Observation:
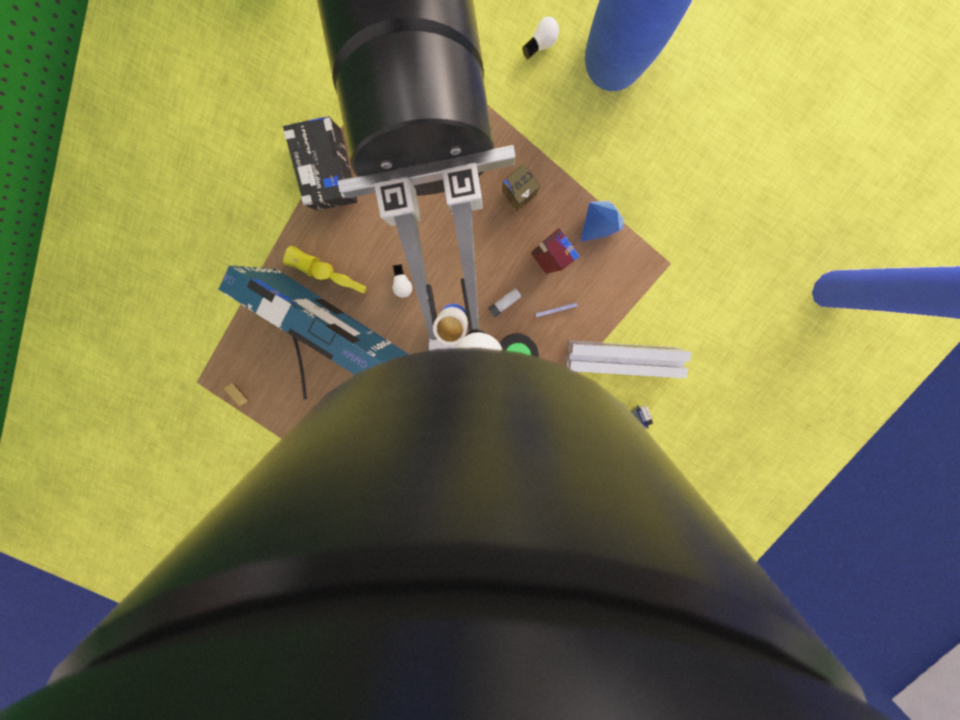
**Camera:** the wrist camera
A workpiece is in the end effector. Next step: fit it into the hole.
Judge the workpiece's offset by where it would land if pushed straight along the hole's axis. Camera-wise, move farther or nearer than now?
Nearer
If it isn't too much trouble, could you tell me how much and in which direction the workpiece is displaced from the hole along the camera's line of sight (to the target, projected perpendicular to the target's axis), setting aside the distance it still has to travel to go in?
2.5 mm away from the camera
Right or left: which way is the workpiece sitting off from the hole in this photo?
right
